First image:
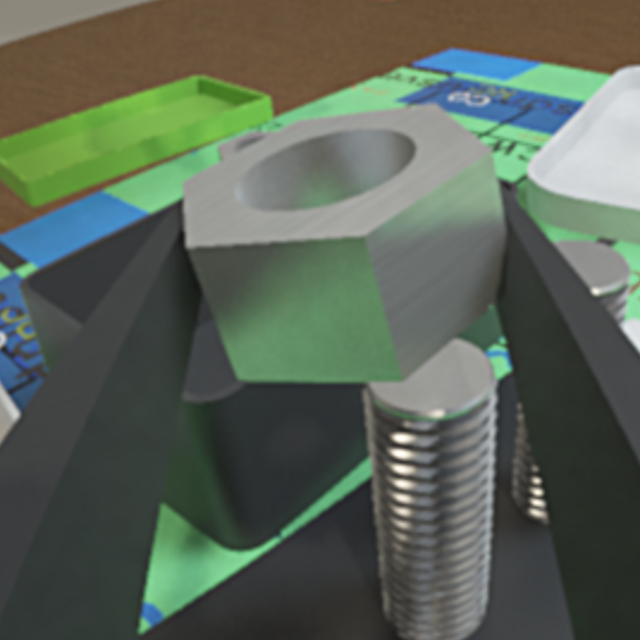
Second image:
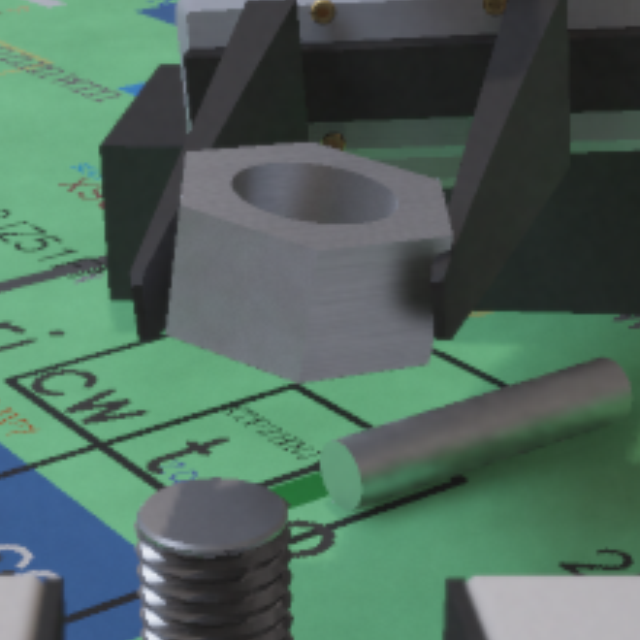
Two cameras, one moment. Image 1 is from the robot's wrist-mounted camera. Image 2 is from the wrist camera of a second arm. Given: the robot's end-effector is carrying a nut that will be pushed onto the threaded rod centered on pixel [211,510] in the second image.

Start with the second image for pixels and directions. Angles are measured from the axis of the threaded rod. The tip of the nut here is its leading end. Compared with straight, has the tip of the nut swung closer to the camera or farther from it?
farther

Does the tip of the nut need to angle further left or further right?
Further right

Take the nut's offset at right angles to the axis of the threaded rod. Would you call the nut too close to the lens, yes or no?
No

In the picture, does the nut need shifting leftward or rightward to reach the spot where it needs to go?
It needs shifting leftward.
